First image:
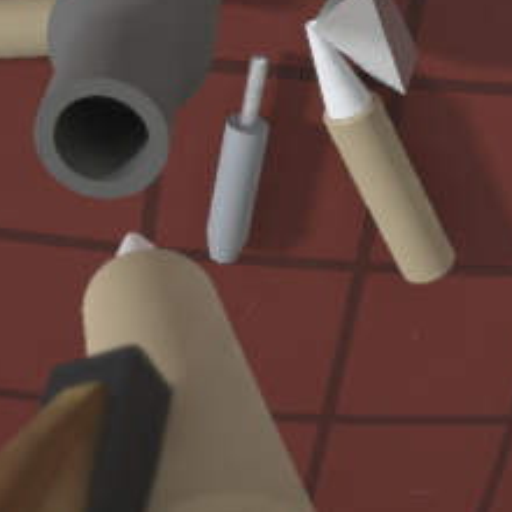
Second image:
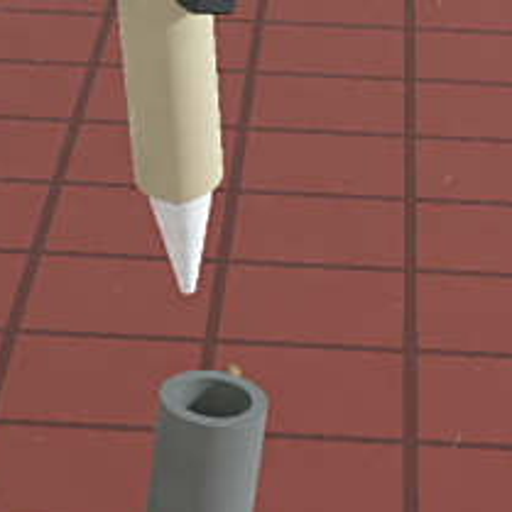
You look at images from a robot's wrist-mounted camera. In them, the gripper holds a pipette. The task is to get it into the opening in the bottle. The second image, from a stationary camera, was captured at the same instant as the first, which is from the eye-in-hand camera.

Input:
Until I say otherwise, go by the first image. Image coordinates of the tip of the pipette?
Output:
(133, 241)

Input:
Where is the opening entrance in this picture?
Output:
(101, 139)

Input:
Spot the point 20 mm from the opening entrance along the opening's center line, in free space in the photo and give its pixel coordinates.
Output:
(79, 212)

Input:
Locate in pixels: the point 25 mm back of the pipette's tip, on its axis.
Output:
(151, 312)

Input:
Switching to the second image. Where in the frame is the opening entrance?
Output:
(213, 397)

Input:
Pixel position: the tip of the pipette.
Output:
(187, 289)

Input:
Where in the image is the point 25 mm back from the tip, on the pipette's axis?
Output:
(178, 170)

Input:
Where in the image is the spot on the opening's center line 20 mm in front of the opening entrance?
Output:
(227, 292)

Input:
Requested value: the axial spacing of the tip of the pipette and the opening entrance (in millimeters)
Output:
17

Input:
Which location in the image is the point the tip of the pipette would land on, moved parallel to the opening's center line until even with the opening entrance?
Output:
(176, 379)

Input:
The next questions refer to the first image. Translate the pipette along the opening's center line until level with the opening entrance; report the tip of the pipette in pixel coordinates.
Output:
(146, 176)

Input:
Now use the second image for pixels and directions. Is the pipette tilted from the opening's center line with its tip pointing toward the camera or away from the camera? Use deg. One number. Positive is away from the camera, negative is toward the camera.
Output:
14

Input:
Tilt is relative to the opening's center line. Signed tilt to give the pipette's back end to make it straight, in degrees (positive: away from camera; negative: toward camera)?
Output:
+14°

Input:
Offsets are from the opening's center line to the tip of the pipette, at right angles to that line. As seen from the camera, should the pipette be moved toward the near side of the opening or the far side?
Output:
near

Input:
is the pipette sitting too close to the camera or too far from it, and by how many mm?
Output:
too far from the camera, 5 mm
